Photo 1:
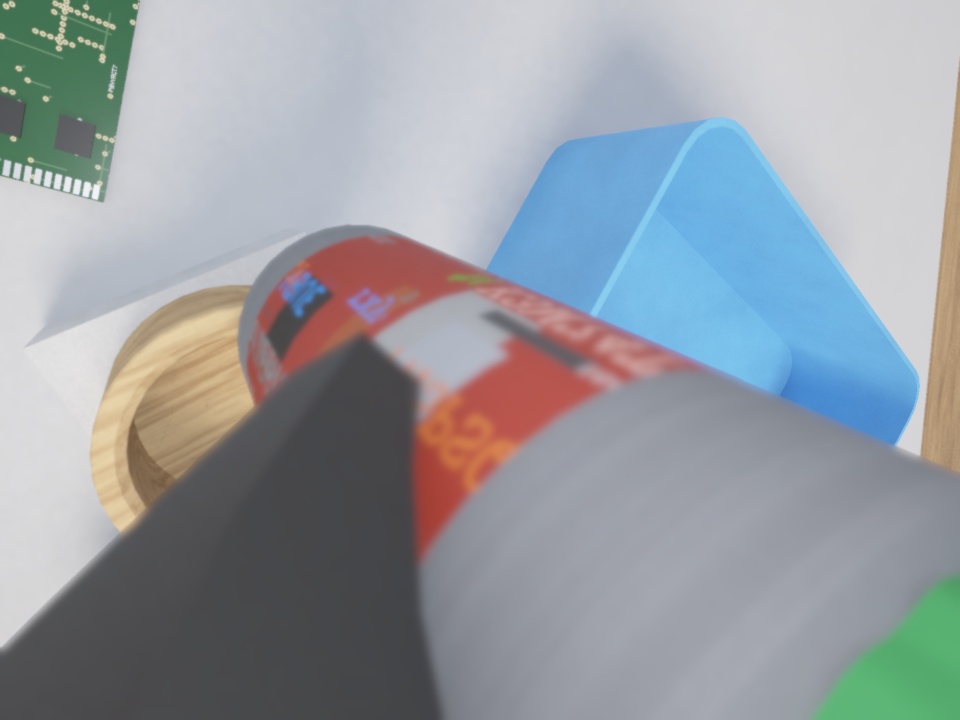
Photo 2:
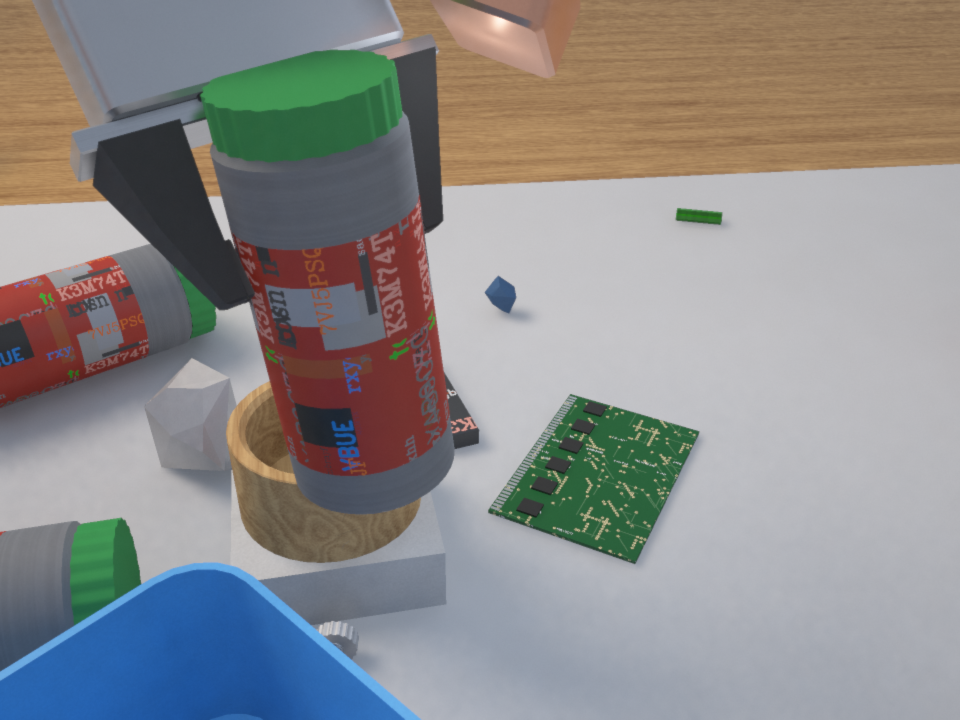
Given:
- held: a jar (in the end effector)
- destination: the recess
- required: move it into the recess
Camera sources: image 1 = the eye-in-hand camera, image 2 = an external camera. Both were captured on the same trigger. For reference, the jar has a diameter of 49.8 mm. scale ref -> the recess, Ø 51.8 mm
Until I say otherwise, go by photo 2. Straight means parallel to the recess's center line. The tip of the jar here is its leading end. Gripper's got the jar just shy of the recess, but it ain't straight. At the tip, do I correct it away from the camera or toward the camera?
Away

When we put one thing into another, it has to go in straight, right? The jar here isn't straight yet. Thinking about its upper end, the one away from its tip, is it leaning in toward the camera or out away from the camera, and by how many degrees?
Out away from the camera, 2 degrees.

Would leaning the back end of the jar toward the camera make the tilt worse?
No

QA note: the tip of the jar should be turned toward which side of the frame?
Left

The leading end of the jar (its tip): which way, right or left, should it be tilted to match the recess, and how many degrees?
Left, 6°

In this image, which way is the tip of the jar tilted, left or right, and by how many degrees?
Right, 6 degrees

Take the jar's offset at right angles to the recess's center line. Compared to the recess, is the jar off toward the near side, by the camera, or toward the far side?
Toward the near side, 28.4 mm.

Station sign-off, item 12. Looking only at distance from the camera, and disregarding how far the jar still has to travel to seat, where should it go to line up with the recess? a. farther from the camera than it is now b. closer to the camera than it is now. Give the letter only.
a

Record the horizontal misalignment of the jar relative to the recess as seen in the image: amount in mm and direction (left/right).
15.5 mm right

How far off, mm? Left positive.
-15.5 mm

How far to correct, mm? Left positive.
15.5 mm
